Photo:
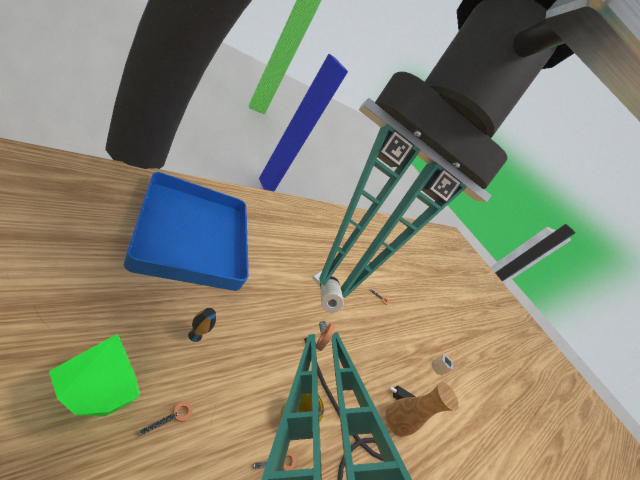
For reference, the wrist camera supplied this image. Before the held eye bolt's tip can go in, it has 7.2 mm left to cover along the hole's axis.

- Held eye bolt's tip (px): [322, 324]
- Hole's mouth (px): [332, 303]
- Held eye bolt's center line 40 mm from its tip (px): [325, 339]
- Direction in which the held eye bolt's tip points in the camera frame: [-0.03, 0.08, 1.00]
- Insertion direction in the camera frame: [-0.04, -0.32, 0.95]
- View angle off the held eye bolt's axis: 11°
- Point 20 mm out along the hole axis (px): [335, 320]
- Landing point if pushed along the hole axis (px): [322, 318]
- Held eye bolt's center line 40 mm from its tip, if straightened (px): [326, 367]
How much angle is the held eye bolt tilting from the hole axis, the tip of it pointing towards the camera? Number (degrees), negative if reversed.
-23
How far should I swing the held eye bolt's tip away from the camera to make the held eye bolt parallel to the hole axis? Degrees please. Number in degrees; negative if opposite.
-23
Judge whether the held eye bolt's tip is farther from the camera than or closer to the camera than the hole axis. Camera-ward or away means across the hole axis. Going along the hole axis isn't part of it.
Farther
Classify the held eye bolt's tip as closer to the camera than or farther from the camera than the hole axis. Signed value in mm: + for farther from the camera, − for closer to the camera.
10.3
